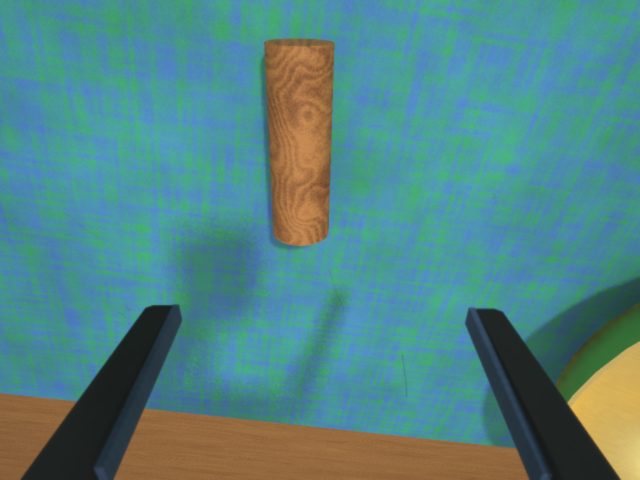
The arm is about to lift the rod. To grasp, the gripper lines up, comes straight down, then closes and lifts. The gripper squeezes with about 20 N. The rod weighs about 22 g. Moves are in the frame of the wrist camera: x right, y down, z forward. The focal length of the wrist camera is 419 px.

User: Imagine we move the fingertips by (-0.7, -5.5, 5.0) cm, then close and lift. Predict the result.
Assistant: The fingers miss it, and close on air.

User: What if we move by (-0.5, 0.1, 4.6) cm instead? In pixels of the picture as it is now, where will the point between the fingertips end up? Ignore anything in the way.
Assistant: (308, 292)

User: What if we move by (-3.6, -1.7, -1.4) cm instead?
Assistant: (133, 238)
